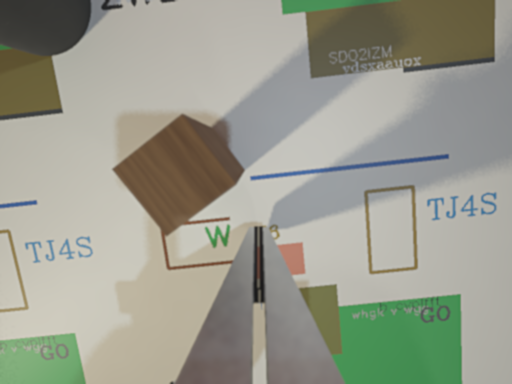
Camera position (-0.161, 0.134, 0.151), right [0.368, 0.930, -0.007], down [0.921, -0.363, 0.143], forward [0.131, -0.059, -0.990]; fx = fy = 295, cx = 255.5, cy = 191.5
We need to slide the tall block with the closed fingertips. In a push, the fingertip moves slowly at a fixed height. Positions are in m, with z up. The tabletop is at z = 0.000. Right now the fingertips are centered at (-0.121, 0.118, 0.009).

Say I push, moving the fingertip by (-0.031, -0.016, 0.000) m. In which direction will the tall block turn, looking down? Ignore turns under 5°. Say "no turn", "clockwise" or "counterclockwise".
clockwise
